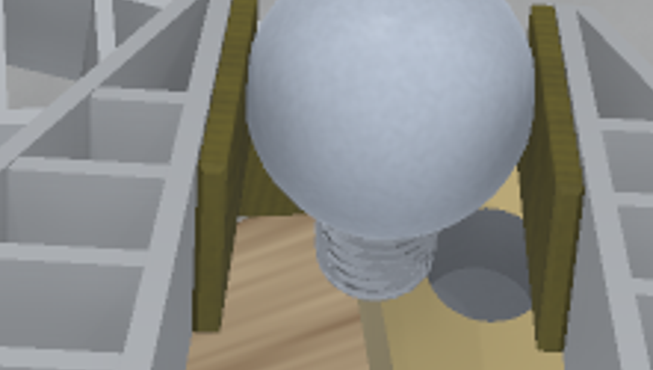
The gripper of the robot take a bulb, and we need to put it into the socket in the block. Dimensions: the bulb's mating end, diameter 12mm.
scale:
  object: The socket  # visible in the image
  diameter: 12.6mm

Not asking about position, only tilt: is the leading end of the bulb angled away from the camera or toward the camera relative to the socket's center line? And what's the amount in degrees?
0°
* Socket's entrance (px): (488, 263)
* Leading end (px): (374, 248)
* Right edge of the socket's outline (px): (551, 273)
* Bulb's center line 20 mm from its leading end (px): (386, 134)
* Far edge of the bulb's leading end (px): (383, 198)
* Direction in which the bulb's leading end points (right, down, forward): [-0.09, 0.66, 0.74]
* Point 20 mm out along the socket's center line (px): (510, 151)
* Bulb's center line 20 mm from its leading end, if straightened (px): (386, 134)
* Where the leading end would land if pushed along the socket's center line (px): (373, 255)
